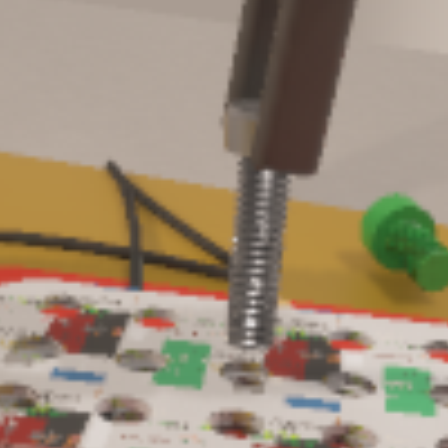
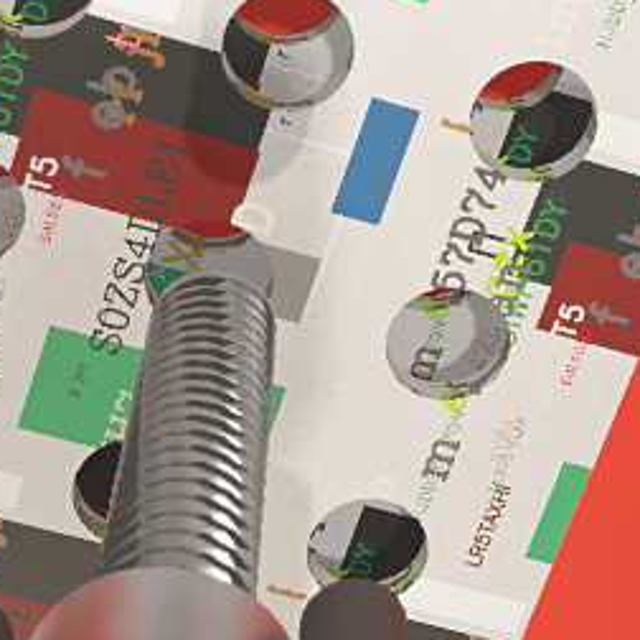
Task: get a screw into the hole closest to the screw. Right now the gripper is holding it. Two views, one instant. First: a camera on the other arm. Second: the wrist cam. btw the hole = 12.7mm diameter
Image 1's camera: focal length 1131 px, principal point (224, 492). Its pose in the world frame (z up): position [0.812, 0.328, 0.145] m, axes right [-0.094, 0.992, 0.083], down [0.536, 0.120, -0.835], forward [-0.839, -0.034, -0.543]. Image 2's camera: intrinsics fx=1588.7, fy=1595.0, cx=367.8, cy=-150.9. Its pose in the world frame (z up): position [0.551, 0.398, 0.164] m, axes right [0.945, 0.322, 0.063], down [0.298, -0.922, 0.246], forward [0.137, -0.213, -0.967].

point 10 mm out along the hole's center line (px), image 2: (205, 334)
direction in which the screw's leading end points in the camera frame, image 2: [-0.02, -0.25, 0.97]
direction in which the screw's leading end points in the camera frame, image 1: [-0.07, 0.86, 0.51]
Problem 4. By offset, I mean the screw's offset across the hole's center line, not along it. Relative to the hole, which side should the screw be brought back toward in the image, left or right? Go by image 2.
Left
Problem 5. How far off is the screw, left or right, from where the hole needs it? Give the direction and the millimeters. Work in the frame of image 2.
1 mm right
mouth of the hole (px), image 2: (208, 278)
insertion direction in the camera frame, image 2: [-0.06, -0.25, 0.97]
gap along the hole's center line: 8 mm
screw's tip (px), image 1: (249, 342)
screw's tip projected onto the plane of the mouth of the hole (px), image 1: (245, 374)
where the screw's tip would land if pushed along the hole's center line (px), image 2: (216, 278)
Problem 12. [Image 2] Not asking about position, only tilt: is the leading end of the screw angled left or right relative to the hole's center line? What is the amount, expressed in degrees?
right, 3°
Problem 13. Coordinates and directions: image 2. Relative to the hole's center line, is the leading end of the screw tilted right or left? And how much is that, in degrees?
right, 3°
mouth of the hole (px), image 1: (245, 372)
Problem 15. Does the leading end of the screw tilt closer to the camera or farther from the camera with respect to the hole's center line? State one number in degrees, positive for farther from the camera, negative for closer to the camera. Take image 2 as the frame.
0
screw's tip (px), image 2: (213, 324)
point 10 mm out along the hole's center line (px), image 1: (249, 334)
